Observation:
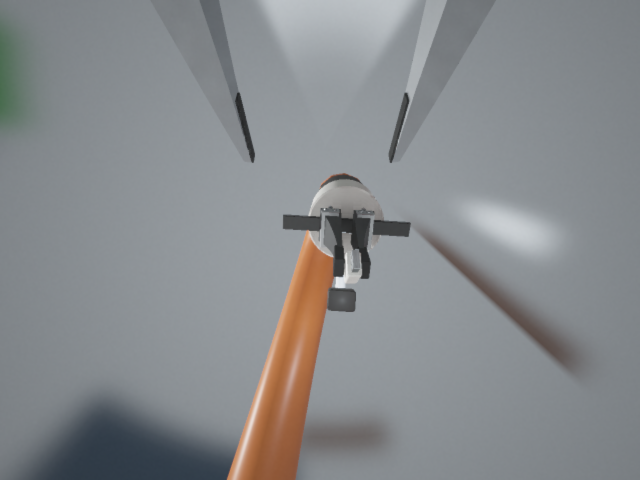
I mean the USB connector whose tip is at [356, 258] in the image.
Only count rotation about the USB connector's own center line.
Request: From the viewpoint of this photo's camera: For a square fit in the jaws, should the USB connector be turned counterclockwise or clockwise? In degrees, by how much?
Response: clockwise, 6°
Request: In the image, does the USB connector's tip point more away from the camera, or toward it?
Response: toward
